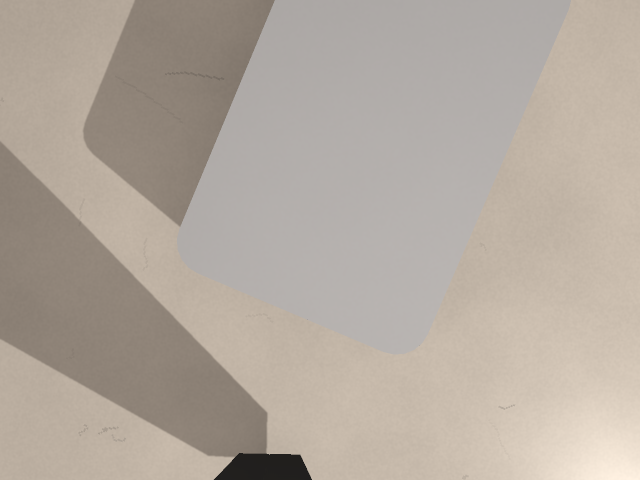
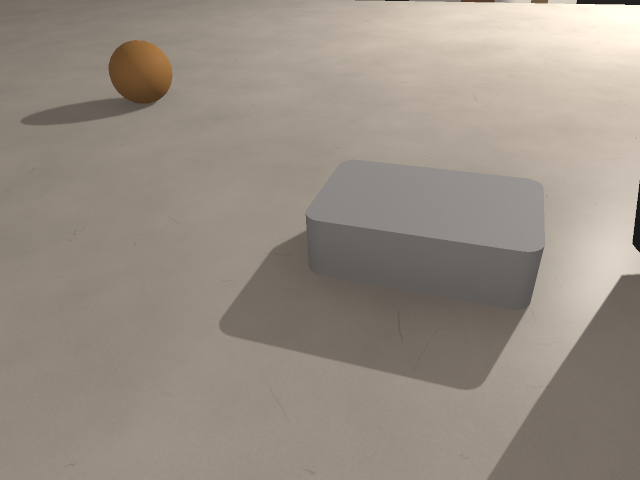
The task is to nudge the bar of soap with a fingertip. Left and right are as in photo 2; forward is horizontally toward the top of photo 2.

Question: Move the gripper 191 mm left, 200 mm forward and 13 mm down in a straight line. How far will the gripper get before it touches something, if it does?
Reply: About 42 mm
